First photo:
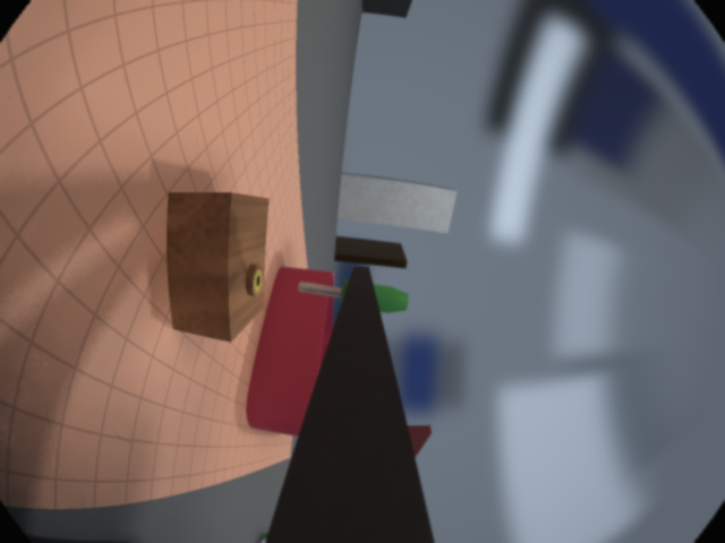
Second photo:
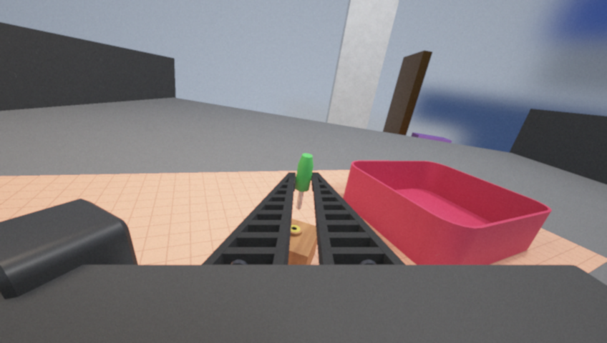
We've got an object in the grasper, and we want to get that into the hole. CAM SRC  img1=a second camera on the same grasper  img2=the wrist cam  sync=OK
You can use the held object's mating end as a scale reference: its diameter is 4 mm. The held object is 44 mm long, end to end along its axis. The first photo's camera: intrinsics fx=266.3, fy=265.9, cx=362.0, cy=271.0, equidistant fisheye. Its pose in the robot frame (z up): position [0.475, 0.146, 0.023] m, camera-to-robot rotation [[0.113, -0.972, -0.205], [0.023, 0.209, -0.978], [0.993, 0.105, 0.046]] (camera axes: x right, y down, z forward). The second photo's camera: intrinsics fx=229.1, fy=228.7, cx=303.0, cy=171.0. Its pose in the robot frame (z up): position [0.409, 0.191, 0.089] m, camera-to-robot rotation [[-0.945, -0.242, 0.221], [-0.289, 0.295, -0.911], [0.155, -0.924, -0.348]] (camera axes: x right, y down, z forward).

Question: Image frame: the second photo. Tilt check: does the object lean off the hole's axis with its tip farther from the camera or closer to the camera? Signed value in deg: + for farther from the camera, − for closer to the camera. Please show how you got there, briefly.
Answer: If it were straight, the object would be seen about 60° from end-on
It's seen about 55° from end-on
Its tail end leans 60 - 55 = 5° closer to the camera, so its tip points farther from the camera
Answer: 5

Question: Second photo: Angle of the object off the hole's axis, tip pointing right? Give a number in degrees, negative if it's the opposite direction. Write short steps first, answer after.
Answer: Tip at (298,208)
30 mm back along its center line: (304,173)
If it were straight, that would be at (304,171)
The difference has a component of 0.1 px left
At about 1.42 px/mm, that's 0.1 / 1.42 = 0.1 mm
Its tail end leans asin(0.1 / 30) = 0° that way
Answer: 0
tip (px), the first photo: (299,286)
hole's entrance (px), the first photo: (258,280)
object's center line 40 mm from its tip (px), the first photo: (398,301)
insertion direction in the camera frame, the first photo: [-0.99, -0.11, -0.05]
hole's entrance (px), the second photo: (294,228)
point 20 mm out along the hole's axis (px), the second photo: (298,206)
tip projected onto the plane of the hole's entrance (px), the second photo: (295,228)
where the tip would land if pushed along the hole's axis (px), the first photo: (258,281)

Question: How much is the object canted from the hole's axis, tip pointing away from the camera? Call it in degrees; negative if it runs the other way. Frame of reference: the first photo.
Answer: 4

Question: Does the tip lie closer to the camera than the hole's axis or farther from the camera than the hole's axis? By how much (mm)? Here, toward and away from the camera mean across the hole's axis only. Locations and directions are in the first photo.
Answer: farther, 0.9 mm

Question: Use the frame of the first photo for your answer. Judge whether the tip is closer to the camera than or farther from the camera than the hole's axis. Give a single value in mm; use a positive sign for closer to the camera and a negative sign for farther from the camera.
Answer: -0.9
